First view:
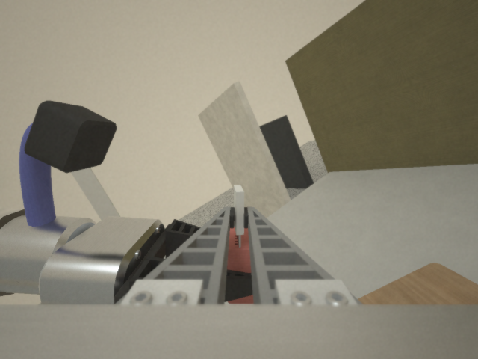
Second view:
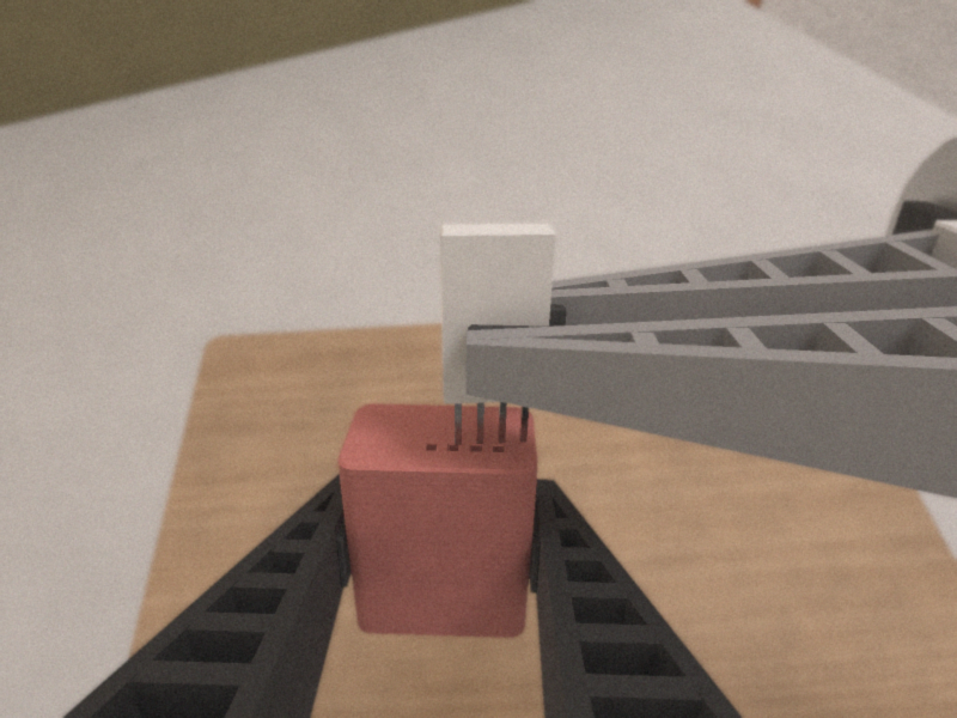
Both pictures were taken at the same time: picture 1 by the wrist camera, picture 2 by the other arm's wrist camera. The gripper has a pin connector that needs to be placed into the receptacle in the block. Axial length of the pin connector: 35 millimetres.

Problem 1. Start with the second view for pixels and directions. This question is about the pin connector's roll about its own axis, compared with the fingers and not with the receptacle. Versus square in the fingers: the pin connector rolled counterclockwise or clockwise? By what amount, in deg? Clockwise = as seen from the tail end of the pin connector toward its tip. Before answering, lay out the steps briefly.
Across its tip, its midline runs from (454, 443) to (526, 440)
Square in the fingers, that would run from (454, 440) to (526, 442)
So it's rolled about 6° counterclockwise
Answer: 6° counterclockwise
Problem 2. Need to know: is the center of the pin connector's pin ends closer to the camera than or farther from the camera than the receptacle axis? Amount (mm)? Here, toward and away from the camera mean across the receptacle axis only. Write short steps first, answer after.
The second view: tip at (490, 441), receptacle at (464, 447)
The first view: tip at (238, 242), receptacle at (236, 239)
Let g be the gap along the axis, d the offset away from the second view's camera, and s the offset to the right in the second view
s ≈ 4.1 mm
In the second view it looks 1.0 mm out along the axis: 0.8 g + 0.6 d - 0.02 s = 1.0
In the first view it looks 1.5 mm across the axis (right is positive): 1.0 d = 1.5
Solving: g = 0.2 mm, d = 1.5 mm
Answer: 1.5 mm farther
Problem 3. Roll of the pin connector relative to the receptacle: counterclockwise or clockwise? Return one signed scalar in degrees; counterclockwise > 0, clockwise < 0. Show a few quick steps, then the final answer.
Across its tip, its midline runs from (454, 443) to (526, 440)
Matched to the receptacle, that would run from (454, 440) to (526, 442)
So it's rolled about 6° counterclockwise
Answer: 6
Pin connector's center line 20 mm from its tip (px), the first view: (238, 212)
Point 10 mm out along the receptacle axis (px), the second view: (464, 393)
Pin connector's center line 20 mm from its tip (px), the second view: (494, 328)
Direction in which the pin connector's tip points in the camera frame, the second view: [-0.02, 0.88, 0.47]
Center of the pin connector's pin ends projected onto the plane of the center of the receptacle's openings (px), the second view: (490, 442)
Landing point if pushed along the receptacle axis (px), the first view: (238, 242)
